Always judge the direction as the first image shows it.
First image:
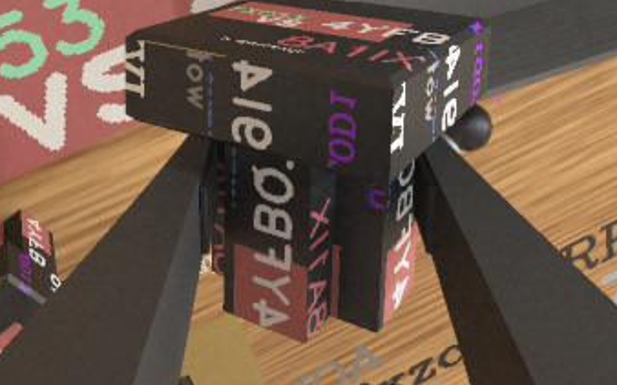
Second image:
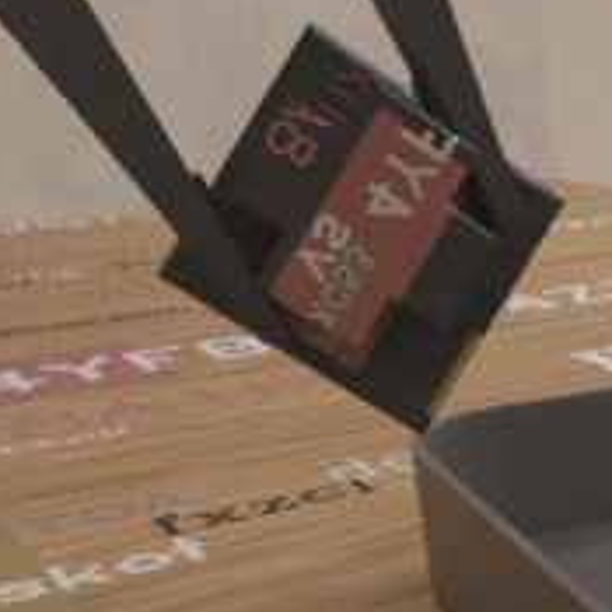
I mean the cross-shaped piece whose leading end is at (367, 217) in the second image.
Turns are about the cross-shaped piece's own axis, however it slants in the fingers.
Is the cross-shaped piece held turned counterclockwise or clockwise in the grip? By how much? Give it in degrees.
30° clockwise
